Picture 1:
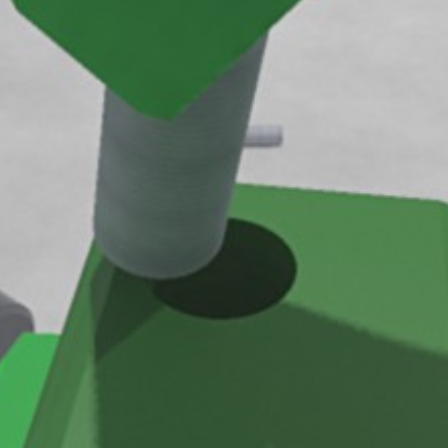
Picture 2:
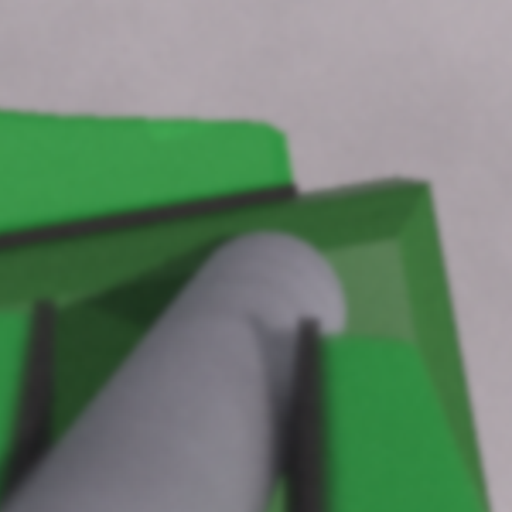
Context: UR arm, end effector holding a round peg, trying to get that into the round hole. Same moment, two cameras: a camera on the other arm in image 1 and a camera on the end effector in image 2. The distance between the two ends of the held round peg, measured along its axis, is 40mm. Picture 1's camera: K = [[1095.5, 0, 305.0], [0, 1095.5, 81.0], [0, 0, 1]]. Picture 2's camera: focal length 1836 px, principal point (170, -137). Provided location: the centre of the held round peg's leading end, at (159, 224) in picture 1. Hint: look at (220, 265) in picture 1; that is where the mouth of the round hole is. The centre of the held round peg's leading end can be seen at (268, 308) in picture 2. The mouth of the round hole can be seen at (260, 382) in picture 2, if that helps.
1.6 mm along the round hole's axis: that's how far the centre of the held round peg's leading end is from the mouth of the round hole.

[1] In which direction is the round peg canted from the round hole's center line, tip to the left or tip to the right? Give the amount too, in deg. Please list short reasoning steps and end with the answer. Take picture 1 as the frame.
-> Tip at (159, 224)
10 mm back along its center line: (180, 90)
If it were straight, that would be at (159, 59)
The difference has a component of 22.0 px to the right
At about 21.47 px/mm, that's 22.0 / 21.47 = 1.0 mm
Its tail end leans asin(1.0 / 10) = 6° that way, so its tip points to the left
So: 6° left
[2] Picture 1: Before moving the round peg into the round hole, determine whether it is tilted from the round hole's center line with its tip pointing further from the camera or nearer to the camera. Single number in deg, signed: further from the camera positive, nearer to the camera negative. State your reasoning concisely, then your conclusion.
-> If it were straight, the round peg would be seen about 51° from end-on
It's seen about 38° from end-on
Its tail end leans 51 - 38 = 13° nearer to the camera, so its tip points further from the camera
So: 13
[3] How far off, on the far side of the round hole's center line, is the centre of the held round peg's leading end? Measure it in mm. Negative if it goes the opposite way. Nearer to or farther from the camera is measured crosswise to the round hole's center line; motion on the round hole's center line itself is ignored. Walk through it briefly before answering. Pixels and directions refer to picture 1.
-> Tip at (159, 224), round hole at (220, 265)
Gap along the axis ≈ 1.6 mm
Pushed straight in, it lands at (159, 248)
Its miss has a component of 16.2 px further from the camera
Scale that way ≈ 12.41 px/mm
Offset = 16.2 / 12.41 = 1.3 mm
So: 1.3
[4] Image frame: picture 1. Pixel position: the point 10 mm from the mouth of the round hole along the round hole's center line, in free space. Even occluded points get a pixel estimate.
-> (226, 104)
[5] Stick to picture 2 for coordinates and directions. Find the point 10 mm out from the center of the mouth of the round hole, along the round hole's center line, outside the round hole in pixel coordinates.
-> (268, 414)
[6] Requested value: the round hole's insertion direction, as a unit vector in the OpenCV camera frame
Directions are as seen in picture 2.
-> [0.02, 0.15, 0.99]
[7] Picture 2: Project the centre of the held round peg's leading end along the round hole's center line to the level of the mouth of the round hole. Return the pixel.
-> (267, 305)
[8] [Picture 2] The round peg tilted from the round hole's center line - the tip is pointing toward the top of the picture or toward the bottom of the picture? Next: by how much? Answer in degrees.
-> 9° up
